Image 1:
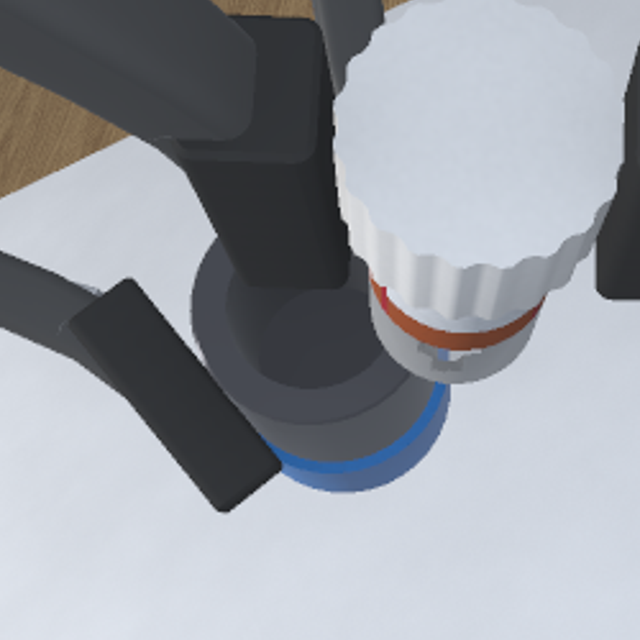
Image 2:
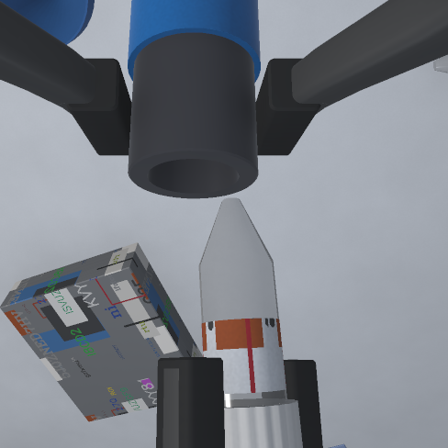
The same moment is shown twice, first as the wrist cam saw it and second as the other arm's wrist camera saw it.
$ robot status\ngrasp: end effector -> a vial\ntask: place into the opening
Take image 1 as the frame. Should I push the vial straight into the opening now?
No. Swing the vial's back end 3° left, pivoting on its leading end. Shift the vial 14.4 mm left and 8.3 mm farther from the camera. Then push it straight in.
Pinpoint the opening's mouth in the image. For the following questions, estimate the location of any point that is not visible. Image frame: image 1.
(311, 304)
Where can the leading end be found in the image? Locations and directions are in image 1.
(448, 343)
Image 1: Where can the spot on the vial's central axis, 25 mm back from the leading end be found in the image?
(458, 274)
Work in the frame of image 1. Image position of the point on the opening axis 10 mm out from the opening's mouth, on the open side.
(301, 279)
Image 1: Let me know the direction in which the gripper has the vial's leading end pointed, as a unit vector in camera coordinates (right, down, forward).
[-0.07, 0.22, 0.97]
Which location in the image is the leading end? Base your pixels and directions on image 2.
(230, 200)
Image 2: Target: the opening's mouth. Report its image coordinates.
(193, 177)
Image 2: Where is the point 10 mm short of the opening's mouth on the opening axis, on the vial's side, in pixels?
(192, 221)
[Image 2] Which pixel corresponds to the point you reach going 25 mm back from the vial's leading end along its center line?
(238, 303)
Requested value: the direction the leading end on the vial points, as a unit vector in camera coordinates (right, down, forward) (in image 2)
[-0.05, -0.95, 0.32]
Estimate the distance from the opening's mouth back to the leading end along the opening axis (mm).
0.4
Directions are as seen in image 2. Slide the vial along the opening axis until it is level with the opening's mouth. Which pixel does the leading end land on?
(230, 198)
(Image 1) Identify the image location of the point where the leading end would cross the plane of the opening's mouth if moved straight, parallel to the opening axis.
(448, 344)
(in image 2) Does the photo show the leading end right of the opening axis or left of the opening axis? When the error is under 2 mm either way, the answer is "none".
Right
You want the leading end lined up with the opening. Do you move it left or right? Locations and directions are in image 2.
Left
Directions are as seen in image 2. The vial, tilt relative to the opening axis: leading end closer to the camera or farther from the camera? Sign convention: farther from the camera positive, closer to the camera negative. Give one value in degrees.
-1
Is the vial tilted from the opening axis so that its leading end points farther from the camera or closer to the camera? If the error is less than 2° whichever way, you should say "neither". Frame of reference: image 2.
neither
